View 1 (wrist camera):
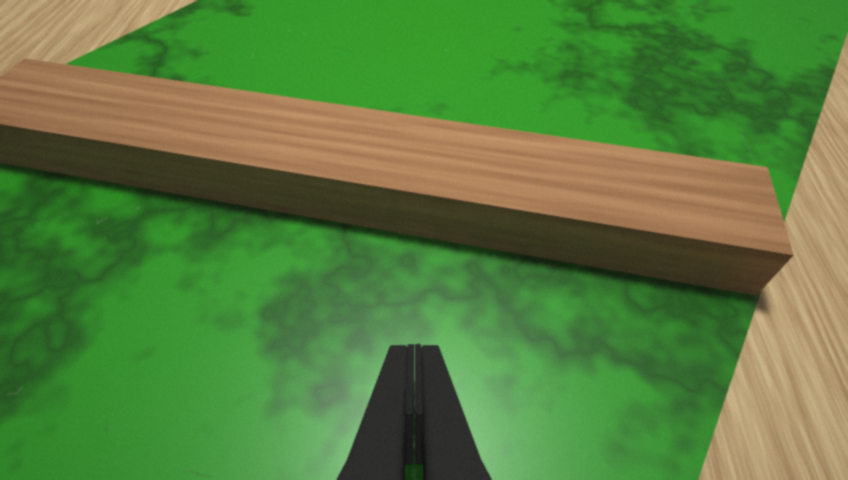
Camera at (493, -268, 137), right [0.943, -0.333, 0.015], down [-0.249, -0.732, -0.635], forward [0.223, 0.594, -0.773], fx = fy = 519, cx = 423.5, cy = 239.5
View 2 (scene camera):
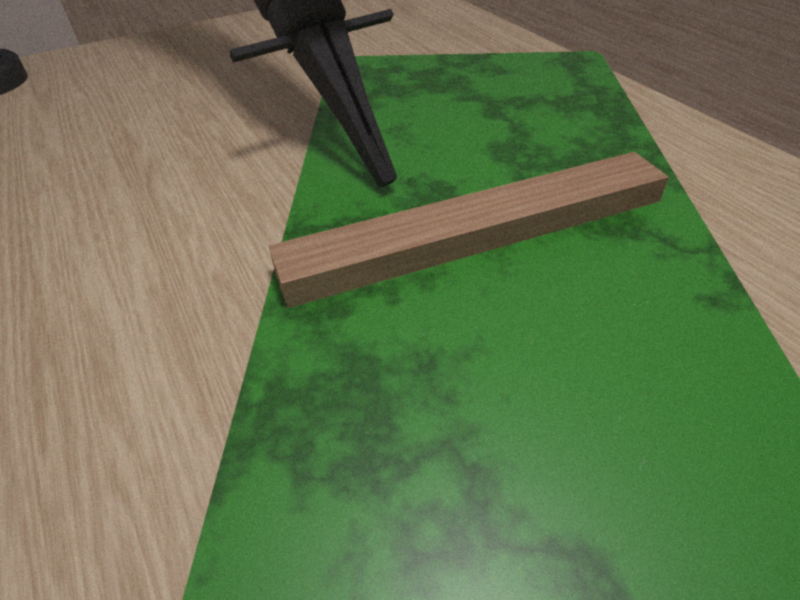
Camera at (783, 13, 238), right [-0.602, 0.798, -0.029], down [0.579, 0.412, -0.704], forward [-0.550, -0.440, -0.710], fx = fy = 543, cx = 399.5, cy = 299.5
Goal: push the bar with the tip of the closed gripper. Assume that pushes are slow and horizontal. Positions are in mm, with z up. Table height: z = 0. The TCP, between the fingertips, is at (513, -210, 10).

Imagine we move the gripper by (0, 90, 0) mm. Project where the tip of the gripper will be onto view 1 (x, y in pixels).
(335, 150)

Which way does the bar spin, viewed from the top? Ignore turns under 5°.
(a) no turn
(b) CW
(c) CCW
a

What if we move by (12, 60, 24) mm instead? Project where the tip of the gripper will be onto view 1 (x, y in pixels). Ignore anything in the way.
(388, 143)
